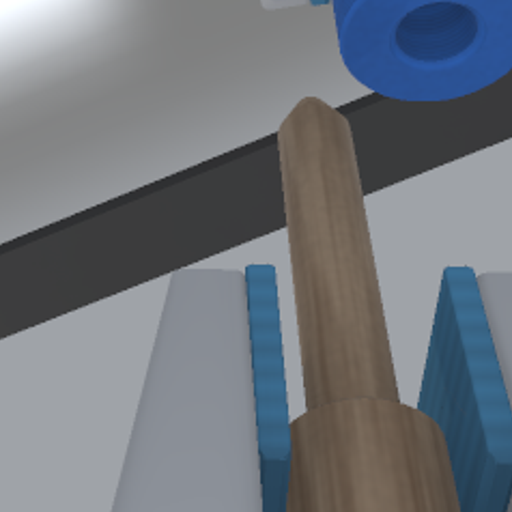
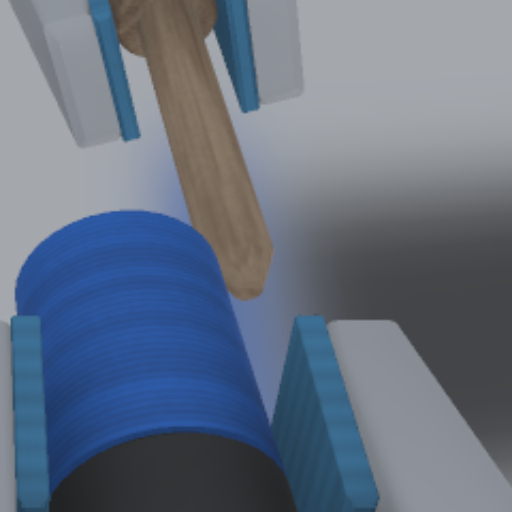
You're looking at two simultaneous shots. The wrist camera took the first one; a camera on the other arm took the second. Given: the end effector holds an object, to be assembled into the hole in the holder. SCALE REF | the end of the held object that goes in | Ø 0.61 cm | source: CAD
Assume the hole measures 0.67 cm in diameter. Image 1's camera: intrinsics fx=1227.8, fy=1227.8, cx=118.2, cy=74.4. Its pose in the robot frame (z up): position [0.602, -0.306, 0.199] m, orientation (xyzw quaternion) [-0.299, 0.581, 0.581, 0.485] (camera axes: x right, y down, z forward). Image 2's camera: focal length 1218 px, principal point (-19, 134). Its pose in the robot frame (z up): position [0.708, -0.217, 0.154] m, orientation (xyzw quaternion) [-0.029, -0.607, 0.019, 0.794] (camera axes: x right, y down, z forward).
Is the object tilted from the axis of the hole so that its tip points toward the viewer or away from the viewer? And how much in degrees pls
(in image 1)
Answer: Away, 7.9°
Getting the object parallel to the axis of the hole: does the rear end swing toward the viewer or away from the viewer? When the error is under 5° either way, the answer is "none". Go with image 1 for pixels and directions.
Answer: Away
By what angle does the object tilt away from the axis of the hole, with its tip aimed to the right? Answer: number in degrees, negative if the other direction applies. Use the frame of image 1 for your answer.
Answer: -1.2
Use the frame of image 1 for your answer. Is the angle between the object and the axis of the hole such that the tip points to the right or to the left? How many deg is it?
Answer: Left, 1.2°
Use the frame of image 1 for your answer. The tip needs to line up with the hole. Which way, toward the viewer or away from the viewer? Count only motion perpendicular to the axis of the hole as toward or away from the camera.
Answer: Toward
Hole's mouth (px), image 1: (437, 37)
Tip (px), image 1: (310, 107)
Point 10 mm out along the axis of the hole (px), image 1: (458, 125)
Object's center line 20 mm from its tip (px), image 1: (334, 278)
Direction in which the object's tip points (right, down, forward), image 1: [0.04, -0.60, 0.80]
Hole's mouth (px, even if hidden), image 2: (116, 284)
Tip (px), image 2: (248, 291)
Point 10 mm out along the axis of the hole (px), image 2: (98, 202)
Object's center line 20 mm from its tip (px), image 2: (197, 122)
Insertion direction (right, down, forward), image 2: [0.06, 0.60, -0.80]
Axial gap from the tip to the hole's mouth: 2.1 mm
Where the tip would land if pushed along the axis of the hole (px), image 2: (254, 309)
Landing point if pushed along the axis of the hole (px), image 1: (308, 90)
